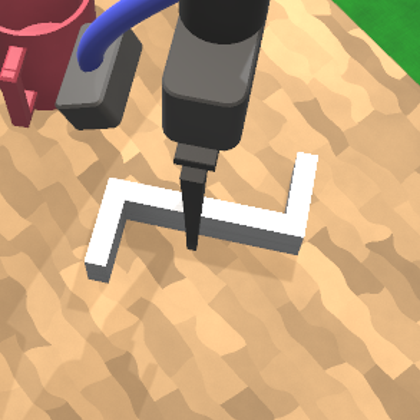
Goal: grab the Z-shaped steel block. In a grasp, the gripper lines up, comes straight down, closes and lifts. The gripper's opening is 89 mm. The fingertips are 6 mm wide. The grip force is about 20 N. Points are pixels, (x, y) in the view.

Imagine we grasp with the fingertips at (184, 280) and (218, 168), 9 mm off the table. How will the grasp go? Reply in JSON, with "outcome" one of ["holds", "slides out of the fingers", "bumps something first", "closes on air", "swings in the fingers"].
{"outcome": "holds"}
